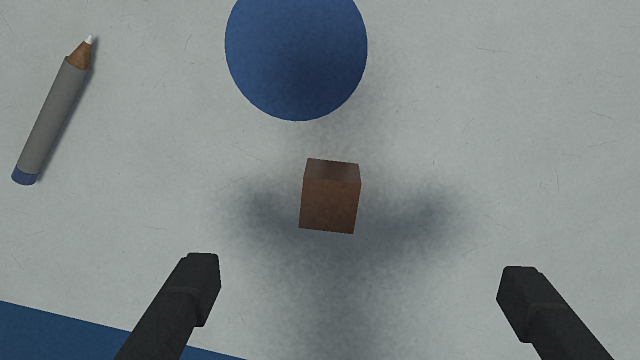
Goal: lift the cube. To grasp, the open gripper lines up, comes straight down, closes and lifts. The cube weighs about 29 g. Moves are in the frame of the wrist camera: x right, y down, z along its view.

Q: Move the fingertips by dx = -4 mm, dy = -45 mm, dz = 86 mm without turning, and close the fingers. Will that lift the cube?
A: No.
